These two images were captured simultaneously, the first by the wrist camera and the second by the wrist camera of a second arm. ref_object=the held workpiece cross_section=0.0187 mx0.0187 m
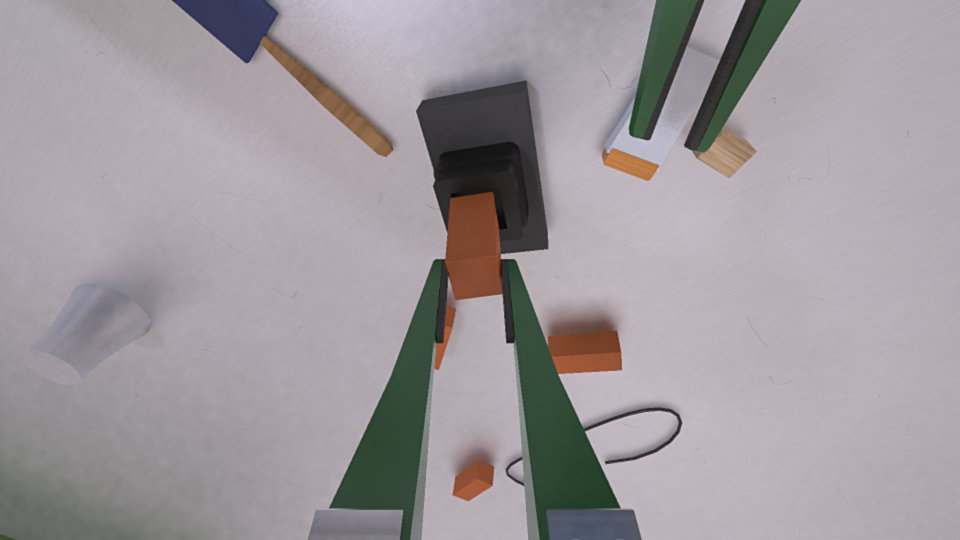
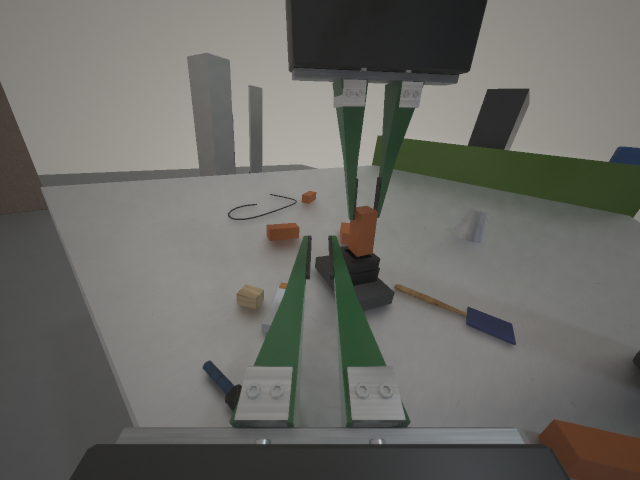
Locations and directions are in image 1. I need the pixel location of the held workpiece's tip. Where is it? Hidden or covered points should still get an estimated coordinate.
(475, 212)

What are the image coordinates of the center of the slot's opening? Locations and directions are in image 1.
(479, 211)

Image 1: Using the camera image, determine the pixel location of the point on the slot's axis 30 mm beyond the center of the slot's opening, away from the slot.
(471, 250)

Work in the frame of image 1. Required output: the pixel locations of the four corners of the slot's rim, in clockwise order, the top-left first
(450, 193), (499, 186), (507, 228), (461, 234)

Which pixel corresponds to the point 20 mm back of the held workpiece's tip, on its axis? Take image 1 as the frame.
(475, 237)

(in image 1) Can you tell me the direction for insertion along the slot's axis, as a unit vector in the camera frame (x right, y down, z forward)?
[0.11, -0.63, 0.77]

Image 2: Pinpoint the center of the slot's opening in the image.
(357, 253)

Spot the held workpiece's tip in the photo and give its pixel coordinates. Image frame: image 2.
(360, 251)

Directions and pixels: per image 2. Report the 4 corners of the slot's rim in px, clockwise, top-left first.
(343, 249), (360, 247), (372, 257), (354, 259)

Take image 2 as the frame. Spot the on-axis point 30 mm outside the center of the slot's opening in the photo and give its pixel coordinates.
(363, 227)

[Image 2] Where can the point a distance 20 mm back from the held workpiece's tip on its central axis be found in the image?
(361, 234)

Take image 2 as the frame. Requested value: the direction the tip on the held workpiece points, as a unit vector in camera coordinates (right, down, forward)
[0.00, 0.88, 0.47]

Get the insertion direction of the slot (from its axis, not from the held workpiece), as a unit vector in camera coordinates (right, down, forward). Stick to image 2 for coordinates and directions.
[-0.11, 0.90, 0.43]

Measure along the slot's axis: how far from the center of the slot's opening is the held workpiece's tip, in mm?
3 mm

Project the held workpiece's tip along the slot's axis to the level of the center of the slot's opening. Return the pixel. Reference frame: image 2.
(359, 253)

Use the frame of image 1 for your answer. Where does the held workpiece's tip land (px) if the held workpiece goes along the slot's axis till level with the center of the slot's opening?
(475, 209)

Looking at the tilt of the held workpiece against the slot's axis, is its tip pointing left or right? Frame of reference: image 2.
right

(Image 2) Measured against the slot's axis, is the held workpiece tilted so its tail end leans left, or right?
left

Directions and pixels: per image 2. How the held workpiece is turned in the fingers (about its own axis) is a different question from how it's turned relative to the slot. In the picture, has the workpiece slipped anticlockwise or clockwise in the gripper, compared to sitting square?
anticlockwise

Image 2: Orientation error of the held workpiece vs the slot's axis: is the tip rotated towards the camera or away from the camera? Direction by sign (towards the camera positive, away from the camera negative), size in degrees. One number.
-4

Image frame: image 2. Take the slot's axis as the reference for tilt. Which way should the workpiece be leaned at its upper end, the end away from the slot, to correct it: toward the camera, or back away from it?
Back away from it

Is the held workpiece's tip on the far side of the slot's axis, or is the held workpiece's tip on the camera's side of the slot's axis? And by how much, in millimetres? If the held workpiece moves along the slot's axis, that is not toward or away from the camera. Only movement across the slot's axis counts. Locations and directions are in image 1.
1 mm to the camera's side

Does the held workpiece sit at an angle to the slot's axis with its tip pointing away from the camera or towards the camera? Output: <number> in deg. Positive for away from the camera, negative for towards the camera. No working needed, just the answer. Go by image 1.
+2
